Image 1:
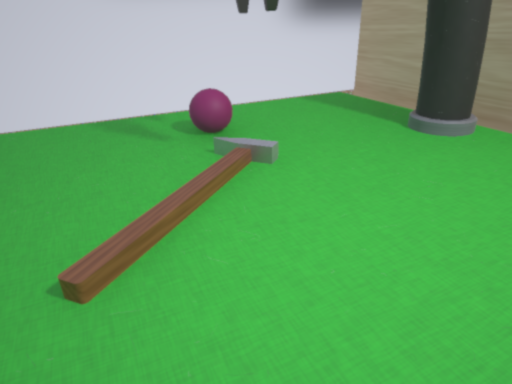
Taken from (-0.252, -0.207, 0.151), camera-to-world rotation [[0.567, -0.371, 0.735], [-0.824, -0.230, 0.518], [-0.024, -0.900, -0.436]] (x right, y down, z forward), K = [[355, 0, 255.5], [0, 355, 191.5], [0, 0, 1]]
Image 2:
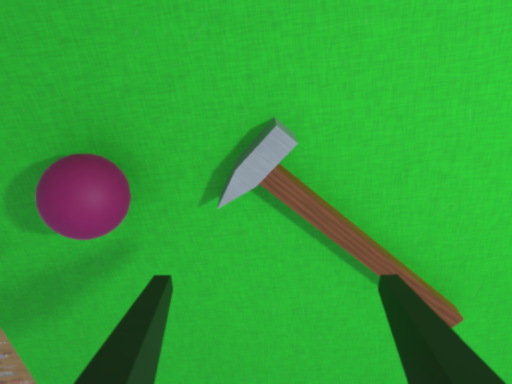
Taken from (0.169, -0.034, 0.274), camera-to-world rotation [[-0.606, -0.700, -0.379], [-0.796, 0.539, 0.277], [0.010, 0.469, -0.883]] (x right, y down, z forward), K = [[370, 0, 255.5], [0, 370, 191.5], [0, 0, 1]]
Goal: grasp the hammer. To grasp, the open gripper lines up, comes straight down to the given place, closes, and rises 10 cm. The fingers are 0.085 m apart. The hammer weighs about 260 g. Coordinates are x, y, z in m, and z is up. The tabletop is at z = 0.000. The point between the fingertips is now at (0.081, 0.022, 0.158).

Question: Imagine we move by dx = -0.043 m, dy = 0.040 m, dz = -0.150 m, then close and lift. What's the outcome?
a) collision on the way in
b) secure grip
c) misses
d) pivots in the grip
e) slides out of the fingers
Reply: a
